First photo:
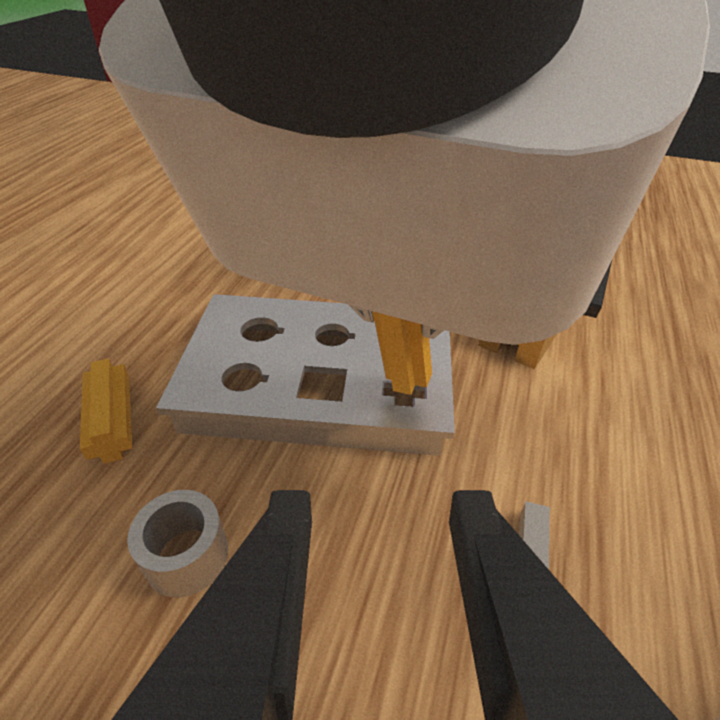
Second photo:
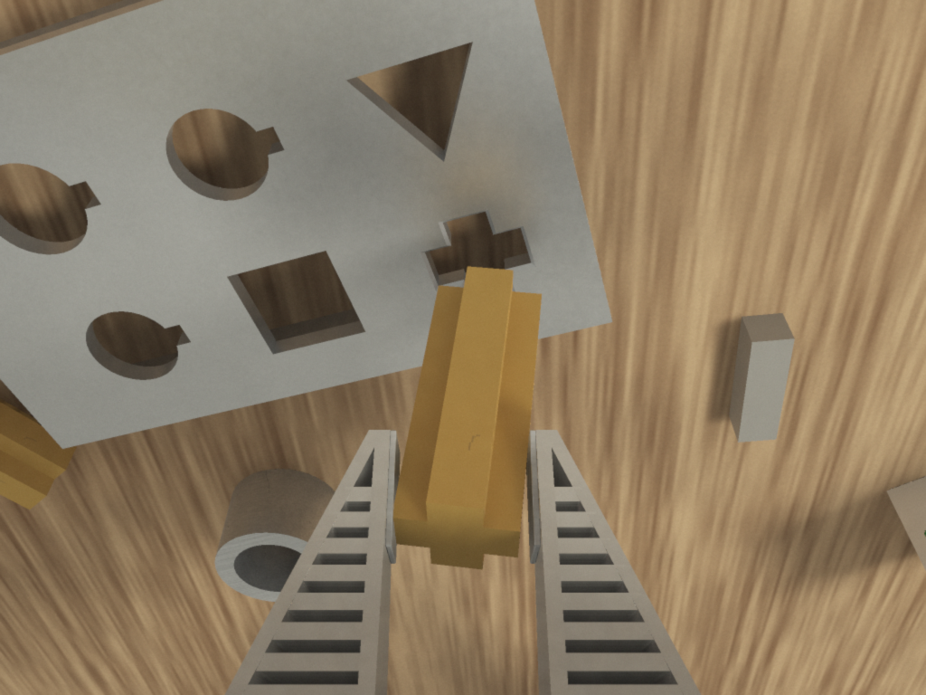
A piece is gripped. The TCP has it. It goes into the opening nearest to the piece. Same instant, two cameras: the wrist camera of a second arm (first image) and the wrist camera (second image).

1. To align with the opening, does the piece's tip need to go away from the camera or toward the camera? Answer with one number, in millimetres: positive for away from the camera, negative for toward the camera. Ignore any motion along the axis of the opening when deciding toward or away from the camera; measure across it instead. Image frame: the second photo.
-2.2
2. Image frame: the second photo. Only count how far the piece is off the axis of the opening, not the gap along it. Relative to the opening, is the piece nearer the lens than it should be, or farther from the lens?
Farther
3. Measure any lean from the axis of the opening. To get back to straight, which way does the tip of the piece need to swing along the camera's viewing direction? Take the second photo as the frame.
Away from the camera
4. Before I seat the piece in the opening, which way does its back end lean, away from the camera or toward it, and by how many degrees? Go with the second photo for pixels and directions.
Away from the camera, by 9 degrees.
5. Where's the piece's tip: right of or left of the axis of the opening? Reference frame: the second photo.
right
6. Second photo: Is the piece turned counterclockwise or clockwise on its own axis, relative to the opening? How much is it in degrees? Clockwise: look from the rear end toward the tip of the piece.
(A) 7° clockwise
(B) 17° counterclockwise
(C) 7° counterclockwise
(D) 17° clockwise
D
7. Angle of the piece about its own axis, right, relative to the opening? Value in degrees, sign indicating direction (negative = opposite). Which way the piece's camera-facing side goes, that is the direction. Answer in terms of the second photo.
17
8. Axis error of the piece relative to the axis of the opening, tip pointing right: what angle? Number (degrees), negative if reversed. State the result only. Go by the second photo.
8
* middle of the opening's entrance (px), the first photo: (404, 389)
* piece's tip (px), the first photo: (409, 376)
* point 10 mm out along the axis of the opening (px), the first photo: (406, 373)
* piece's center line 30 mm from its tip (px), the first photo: (402, 328)
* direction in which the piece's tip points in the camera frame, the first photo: [0.16, 0.64, 0.75]
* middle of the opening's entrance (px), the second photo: (478, 259)
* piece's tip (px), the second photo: (489, 305)
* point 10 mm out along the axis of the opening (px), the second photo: (479, 291)
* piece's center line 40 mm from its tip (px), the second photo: (461, 497)
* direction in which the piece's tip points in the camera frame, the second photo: [0.13, -0.76, 0.64]
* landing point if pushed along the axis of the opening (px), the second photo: (488, 268)
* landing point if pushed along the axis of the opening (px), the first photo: (406, 394)
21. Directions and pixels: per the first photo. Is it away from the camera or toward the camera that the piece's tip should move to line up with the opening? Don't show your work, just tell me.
away
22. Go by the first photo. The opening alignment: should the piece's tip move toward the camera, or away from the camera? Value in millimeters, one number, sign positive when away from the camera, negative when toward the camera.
2.5
